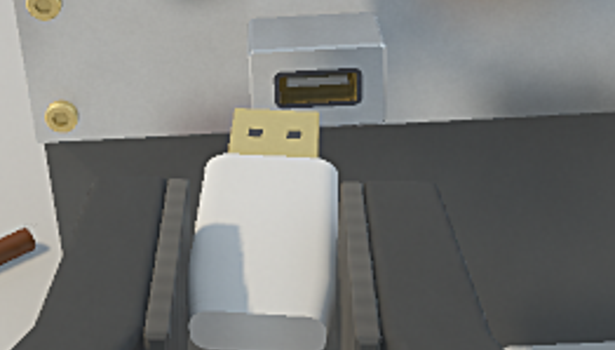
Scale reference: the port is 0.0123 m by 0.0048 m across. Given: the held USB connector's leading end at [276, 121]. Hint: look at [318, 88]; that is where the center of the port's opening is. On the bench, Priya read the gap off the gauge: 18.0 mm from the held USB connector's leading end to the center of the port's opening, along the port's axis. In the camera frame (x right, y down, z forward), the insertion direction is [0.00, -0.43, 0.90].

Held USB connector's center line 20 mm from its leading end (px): [268, 217]
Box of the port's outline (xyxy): [279, 72, 357, 104]
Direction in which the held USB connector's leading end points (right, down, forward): [0.08, -0.59, 0.81]
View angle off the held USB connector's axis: 37°
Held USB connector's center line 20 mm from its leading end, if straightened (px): [280, 194]
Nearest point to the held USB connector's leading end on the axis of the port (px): [326, 141]
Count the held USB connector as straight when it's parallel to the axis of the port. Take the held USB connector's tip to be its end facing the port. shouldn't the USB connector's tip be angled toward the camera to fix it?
no
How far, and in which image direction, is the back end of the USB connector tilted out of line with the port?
6° to the left
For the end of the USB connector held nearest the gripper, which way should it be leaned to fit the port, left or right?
right
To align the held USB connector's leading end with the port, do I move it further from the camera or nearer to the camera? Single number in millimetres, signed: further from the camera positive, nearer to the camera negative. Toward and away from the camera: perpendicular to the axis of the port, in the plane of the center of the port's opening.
+4
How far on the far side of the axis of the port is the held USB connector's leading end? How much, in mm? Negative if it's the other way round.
-4
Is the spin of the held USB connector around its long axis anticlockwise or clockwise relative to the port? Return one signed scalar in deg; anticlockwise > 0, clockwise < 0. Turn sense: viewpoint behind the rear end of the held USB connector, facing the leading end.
-4
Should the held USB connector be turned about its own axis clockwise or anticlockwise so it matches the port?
Anticlockwise
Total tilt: 11°
